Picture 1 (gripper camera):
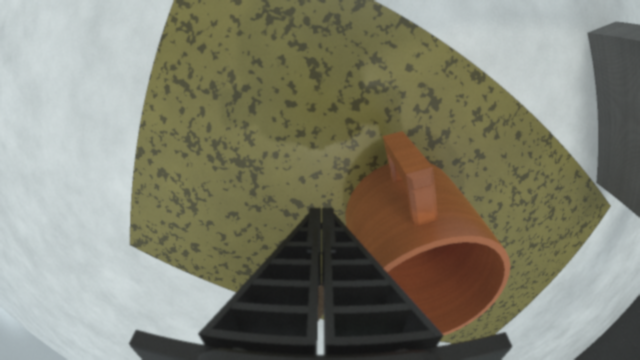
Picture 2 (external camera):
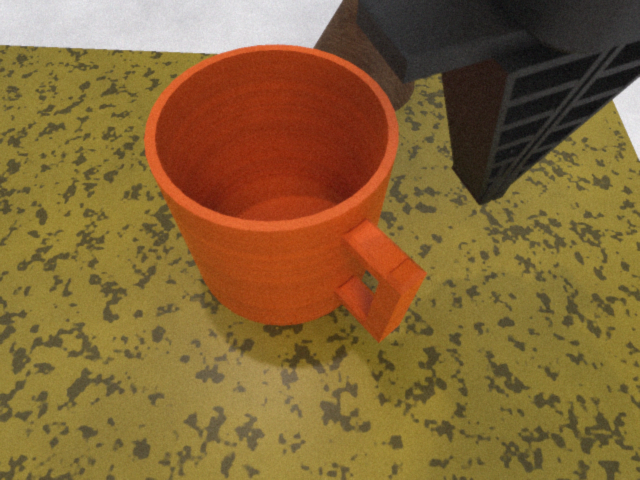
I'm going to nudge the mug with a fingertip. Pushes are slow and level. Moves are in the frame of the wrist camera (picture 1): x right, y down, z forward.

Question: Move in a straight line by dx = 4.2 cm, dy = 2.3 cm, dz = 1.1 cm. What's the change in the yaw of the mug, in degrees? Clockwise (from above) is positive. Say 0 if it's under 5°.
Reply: 0
